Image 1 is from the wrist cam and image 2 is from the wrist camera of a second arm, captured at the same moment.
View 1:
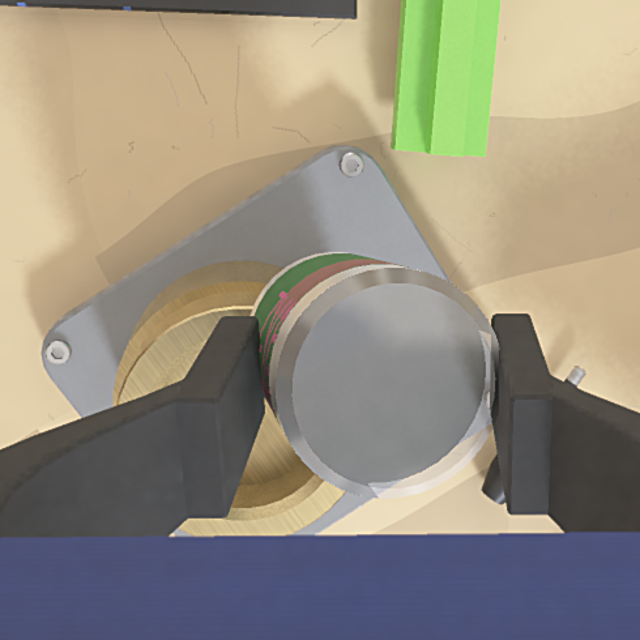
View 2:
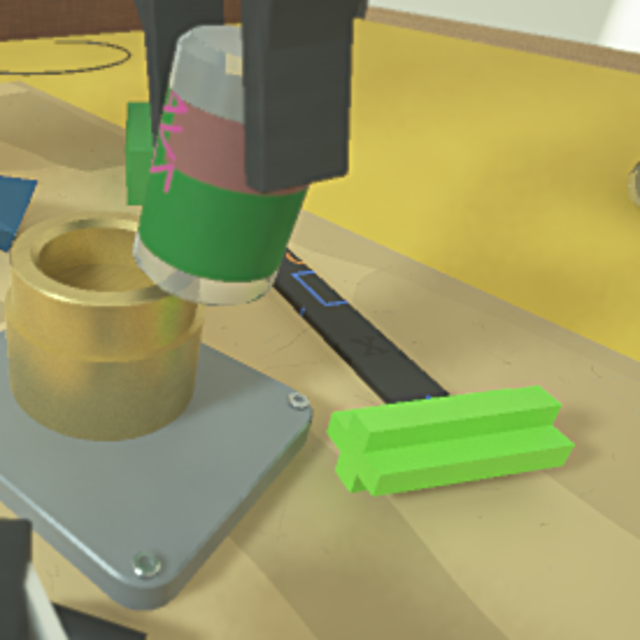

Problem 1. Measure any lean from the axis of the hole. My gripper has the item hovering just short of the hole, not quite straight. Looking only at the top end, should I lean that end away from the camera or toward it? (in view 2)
Away from the camera.

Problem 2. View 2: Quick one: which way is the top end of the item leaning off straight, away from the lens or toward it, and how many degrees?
Toward the lens, 2°

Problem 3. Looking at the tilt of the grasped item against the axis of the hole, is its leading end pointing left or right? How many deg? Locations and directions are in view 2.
8 degrees left

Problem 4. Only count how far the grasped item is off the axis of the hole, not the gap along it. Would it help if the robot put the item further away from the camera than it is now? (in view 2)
Yes

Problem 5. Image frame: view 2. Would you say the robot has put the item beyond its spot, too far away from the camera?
No
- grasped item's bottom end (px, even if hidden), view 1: x=333, y=339
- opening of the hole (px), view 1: x=244, y=429
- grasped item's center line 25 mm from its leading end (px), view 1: x=359, y=358
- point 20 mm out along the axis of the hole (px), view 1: x=244, y=467
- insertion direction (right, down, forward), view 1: [-0.17, -0.26, 0.95]
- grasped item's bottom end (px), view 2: x=200, y=268
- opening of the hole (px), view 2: x=105, y=251
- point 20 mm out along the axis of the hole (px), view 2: x=108, y=177
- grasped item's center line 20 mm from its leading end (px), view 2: x=222, y=192
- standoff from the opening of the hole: 2.2 mm
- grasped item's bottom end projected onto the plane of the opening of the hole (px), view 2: x=199, y=276
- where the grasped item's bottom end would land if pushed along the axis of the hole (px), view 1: x=332, y=336

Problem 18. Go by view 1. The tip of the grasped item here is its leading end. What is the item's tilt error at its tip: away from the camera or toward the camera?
The tip is off by 6° away from the camera.

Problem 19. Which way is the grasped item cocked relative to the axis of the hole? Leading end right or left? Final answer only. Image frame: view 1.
left

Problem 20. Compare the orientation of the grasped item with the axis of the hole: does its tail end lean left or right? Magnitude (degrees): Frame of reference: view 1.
6 degrees right
